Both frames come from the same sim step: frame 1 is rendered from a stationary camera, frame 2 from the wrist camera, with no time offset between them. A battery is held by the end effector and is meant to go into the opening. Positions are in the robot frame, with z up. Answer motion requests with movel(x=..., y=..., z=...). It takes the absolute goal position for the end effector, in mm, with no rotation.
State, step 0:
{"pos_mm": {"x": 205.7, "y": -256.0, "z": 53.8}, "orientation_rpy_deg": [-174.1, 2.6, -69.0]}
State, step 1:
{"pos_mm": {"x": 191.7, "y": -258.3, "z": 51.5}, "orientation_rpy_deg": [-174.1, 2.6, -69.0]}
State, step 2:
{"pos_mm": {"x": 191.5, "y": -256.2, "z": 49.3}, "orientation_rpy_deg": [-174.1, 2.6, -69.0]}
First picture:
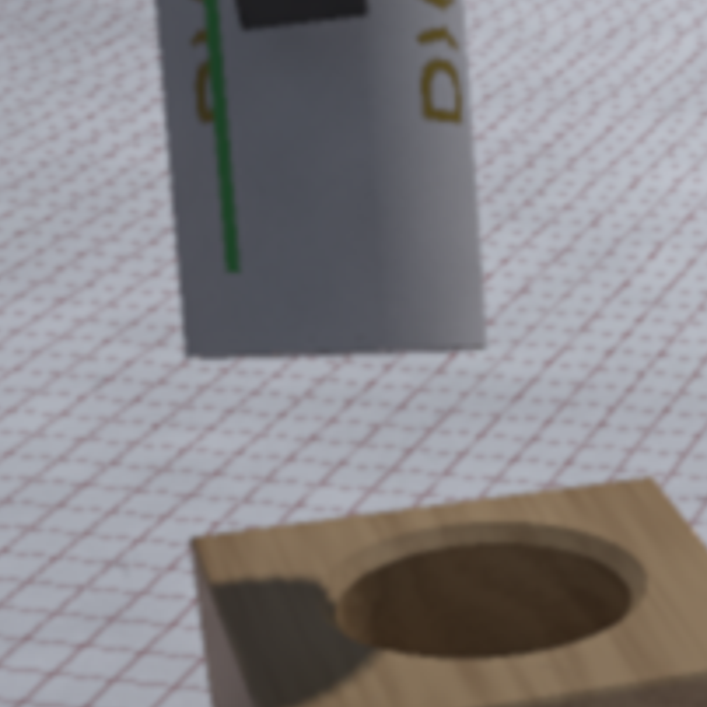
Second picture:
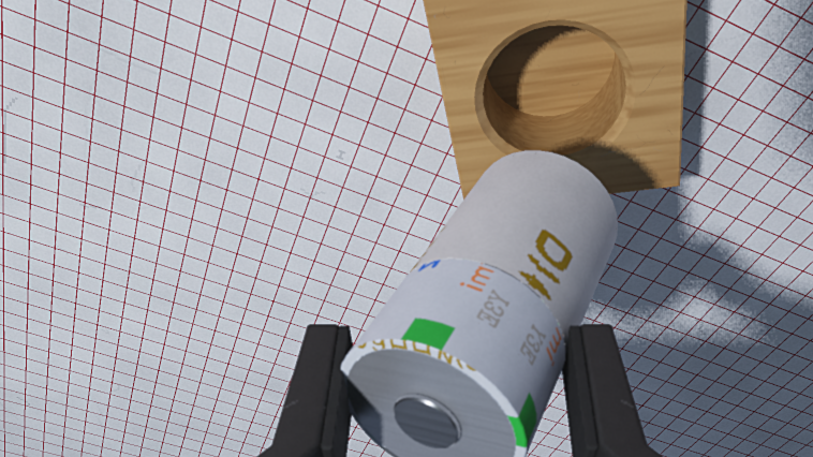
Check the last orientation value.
[-174.1, 2.6, -69.0]
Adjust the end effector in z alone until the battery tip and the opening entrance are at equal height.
movel(x=191.5, y=-256.2, z=20.7)
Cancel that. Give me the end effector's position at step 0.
{"x": 205.7, "y": -256.0, "z": 53.8}
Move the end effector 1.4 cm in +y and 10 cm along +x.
movel(x=291.5, y=-242.2, z=49.3)
